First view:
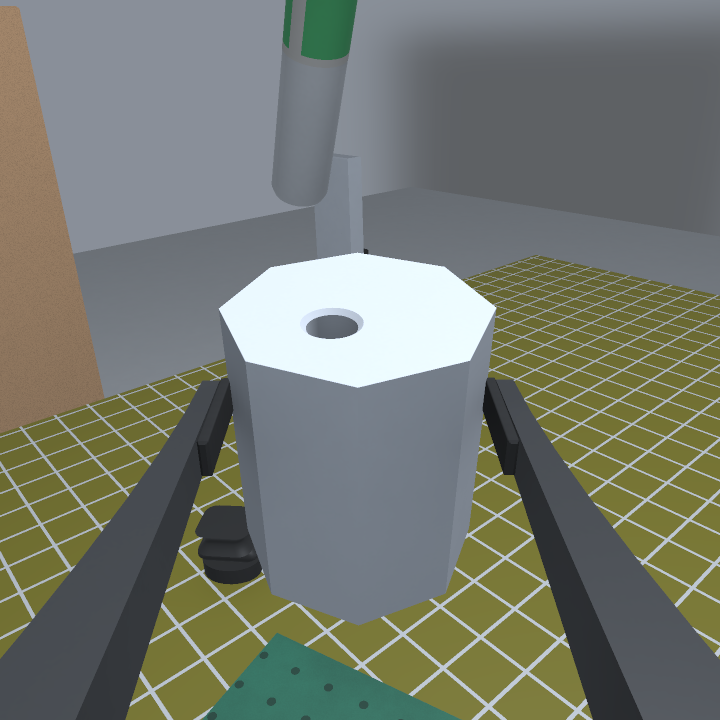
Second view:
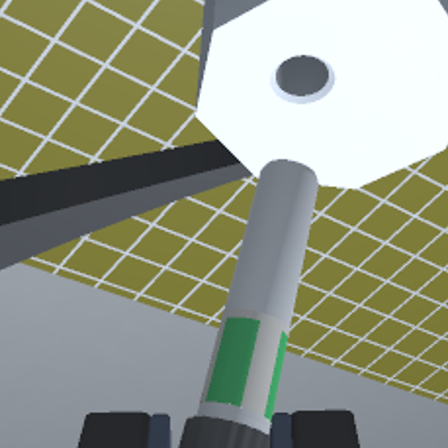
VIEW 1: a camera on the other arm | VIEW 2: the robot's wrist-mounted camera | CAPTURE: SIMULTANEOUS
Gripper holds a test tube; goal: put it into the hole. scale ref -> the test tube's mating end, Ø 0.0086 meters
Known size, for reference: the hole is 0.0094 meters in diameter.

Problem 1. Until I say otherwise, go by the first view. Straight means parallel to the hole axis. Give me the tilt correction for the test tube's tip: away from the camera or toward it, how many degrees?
Toward the camera, 17°

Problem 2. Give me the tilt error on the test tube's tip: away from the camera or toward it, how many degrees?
Away from the camera, 17°

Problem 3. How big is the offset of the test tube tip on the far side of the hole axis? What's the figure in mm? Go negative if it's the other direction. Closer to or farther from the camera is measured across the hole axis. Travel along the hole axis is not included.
-2

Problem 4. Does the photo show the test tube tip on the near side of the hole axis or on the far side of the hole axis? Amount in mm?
2 mm to the near side

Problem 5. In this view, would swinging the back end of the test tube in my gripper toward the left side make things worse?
No

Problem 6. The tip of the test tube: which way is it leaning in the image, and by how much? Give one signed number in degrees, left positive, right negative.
9°

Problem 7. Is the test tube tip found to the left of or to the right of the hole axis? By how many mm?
5 mm left

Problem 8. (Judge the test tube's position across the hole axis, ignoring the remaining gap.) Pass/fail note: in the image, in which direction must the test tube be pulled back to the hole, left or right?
Right

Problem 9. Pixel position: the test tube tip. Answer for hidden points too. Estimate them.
(299, 191)

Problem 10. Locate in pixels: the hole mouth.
(331, 322)

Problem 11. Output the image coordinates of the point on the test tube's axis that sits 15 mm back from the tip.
(309, 99)

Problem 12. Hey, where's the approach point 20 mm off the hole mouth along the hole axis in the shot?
(328, 214)

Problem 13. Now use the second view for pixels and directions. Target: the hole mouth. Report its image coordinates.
(302, 79)

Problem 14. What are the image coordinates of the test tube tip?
(290, 173)

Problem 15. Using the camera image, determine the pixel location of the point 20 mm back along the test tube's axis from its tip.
(258, 310)

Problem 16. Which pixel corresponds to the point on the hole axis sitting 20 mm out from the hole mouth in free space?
(309, 167)

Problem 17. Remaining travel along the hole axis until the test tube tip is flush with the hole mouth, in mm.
25 mm

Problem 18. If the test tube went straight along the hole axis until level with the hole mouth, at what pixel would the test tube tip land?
(284, 63)

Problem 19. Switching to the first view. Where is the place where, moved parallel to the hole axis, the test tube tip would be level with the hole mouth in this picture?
(306, 329)
